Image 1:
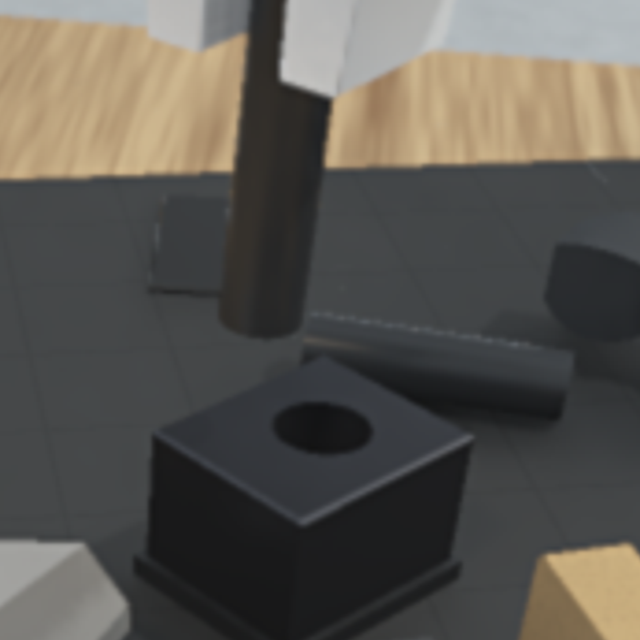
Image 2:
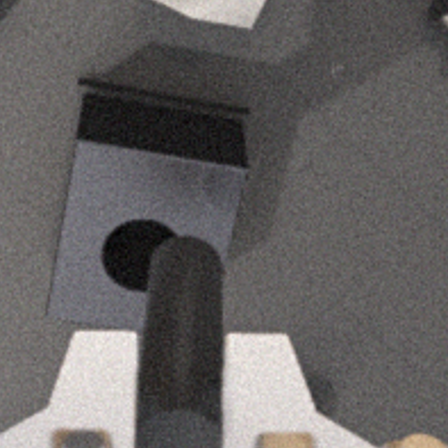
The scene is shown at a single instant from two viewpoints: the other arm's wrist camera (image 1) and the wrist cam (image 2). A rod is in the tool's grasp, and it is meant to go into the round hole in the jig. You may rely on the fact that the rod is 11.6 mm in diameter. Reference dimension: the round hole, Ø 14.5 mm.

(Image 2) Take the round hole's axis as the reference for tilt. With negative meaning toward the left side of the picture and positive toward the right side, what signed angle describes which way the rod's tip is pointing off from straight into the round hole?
+2°
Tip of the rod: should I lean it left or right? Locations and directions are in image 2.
Left.
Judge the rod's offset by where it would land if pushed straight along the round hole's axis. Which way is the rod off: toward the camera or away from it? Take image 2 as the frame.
Toward the camera, 7.7 mm.
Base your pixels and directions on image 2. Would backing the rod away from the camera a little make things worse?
No
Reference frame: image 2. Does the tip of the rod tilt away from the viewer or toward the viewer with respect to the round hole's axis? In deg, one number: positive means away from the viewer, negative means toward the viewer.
0
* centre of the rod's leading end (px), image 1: [260, 317]
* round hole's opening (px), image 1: [322, 428]
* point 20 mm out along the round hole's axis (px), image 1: [338, 296]
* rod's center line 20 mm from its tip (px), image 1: [277, 173]
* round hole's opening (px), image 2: [142, 255]
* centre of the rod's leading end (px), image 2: [186, 267]
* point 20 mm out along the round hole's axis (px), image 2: [140, 318]
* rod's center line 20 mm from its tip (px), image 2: [183, 337]
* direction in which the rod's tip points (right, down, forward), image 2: [0.01, -0.40, 0.92]
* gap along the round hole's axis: 17.4 mm
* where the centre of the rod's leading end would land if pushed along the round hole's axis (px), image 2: [185, 216]
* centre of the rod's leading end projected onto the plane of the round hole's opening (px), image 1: [249, 431]
